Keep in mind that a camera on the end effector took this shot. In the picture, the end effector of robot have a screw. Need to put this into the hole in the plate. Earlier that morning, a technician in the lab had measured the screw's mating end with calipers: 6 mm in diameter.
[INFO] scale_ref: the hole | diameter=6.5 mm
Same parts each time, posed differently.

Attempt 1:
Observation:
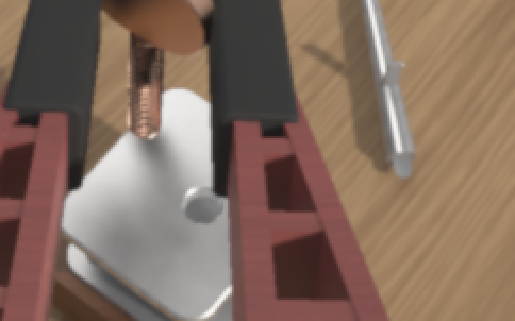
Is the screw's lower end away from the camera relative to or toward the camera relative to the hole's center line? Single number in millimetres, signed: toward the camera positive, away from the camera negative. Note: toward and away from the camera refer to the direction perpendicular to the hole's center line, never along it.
-16
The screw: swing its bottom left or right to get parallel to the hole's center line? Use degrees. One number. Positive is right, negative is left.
3
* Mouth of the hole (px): (203, 205)

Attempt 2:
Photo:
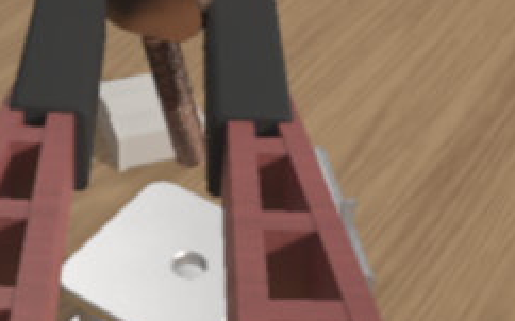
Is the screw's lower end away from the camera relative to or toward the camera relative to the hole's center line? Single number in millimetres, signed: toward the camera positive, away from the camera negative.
2
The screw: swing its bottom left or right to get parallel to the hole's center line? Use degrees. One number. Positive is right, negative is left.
-13
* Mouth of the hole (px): (189, 265)

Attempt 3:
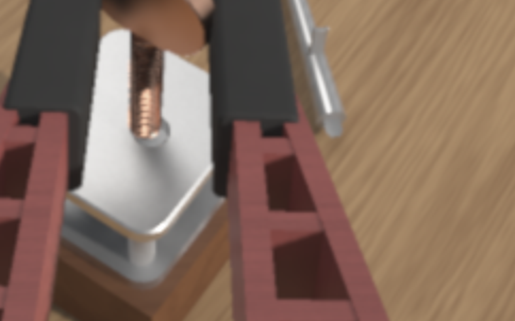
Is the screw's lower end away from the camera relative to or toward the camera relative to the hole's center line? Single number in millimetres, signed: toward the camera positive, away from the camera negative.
0
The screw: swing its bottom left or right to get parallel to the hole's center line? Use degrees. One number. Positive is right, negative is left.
0
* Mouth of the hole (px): (150, 130)

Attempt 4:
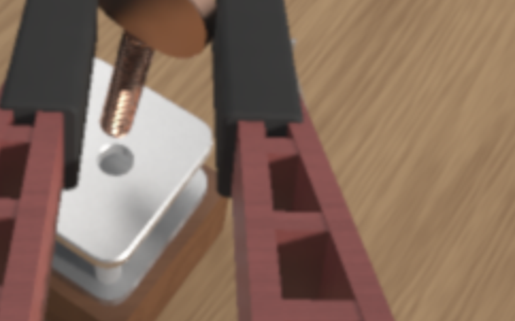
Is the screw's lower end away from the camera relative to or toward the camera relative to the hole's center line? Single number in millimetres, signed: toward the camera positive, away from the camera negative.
0
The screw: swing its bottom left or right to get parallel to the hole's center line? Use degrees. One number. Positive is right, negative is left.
9
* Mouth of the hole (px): (115, 160)
